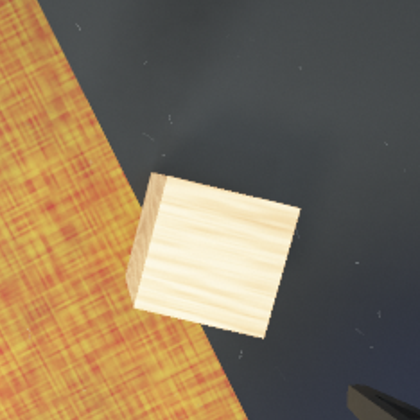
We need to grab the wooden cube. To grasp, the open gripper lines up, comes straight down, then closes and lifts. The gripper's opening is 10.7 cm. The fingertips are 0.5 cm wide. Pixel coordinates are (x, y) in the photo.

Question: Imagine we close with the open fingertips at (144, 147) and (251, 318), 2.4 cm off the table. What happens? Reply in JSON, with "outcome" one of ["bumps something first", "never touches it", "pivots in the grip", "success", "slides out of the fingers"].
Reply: {"outcome": "success"}
